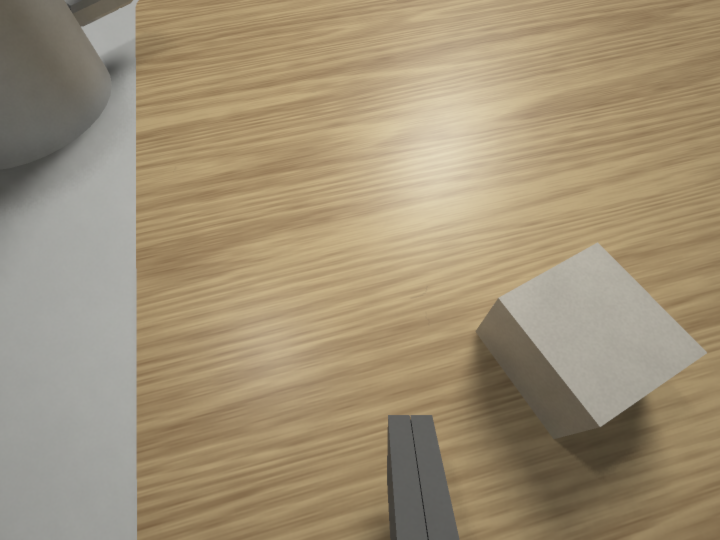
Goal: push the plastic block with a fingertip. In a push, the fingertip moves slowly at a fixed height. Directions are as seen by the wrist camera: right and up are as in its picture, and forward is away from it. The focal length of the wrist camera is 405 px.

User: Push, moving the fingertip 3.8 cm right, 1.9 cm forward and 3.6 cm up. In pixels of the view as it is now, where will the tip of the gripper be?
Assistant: (529, 294)

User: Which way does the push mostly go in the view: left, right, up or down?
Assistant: up

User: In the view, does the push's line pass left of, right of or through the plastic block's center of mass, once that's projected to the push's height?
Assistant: Left of it

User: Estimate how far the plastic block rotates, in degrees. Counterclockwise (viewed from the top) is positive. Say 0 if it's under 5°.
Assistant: -29
